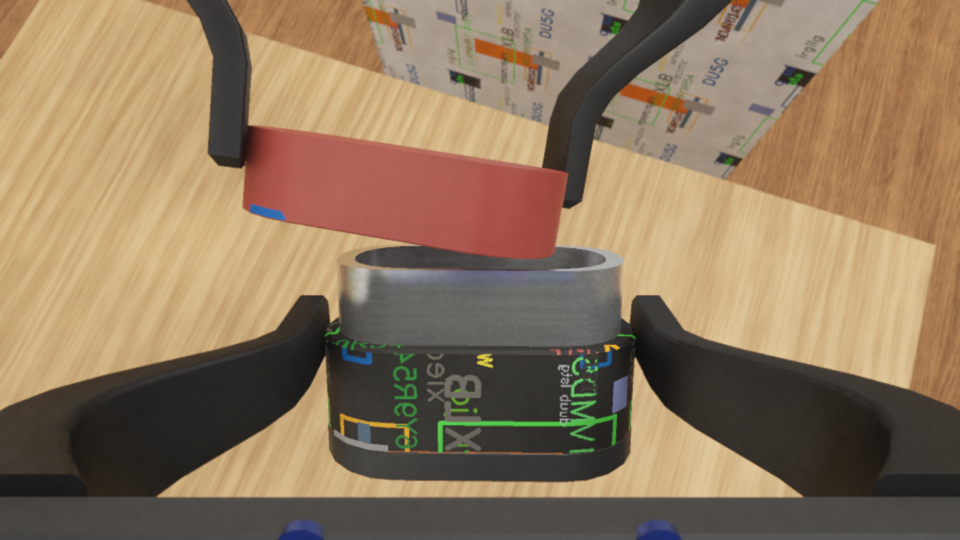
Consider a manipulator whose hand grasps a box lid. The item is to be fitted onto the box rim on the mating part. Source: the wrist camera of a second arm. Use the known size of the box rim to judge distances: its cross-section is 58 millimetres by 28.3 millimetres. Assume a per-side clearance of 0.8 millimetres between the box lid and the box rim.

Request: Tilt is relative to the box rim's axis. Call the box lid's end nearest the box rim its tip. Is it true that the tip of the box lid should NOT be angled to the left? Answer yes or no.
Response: yes
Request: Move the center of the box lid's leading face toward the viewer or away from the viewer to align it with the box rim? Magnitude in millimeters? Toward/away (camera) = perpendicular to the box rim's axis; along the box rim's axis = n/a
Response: Toward, 1.2 mm
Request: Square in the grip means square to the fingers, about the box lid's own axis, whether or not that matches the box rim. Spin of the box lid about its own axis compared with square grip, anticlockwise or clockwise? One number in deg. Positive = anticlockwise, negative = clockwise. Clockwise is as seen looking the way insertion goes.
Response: -25
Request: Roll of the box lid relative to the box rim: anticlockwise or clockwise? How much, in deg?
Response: Clockwise, 7°
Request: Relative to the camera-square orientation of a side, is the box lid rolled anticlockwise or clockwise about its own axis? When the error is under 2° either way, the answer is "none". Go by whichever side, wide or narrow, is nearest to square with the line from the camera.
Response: Clockwise
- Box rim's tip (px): (480, 256)
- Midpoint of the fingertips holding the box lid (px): (406, 187)
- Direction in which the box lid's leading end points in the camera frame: [-0.15, 0.97, 0.20]
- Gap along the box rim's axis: 5.9 mm
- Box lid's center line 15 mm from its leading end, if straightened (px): (398, 152)
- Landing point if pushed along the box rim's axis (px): (401, 256)
